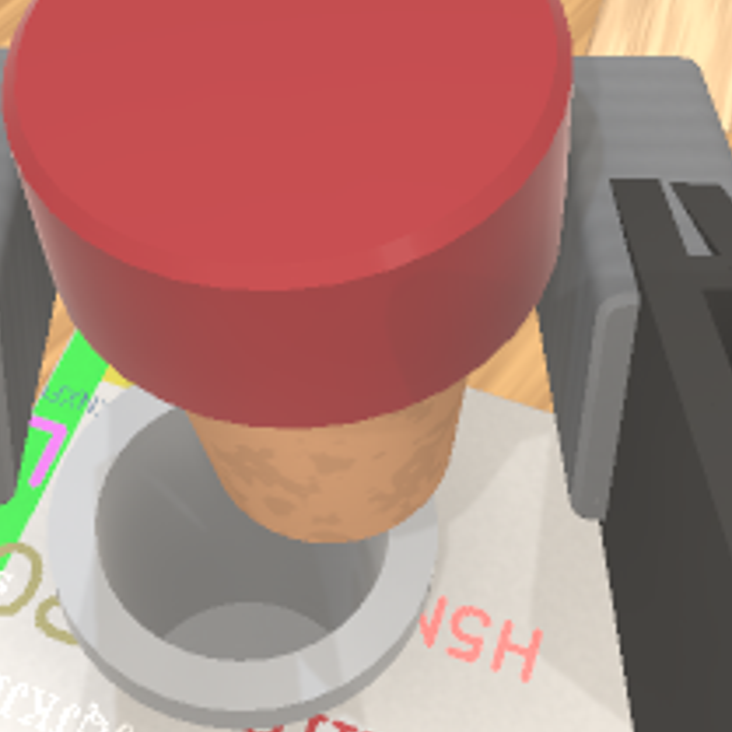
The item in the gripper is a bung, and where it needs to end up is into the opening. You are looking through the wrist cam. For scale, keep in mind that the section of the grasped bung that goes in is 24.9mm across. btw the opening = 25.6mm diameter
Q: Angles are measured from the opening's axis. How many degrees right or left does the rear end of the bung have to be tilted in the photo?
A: 5° right.
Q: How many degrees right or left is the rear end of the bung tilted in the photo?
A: 5° left.
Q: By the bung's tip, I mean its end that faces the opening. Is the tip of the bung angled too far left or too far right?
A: Too far right
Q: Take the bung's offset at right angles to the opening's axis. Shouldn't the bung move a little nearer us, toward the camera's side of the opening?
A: Yes
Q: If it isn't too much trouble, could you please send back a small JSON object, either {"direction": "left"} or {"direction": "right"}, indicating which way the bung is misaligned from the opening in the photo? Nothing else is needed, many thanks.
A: {"direction": "right"}
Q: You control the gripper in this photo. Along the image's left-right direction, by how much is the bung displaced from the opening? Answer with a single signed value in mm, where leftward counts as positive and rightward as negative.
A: -7 mm
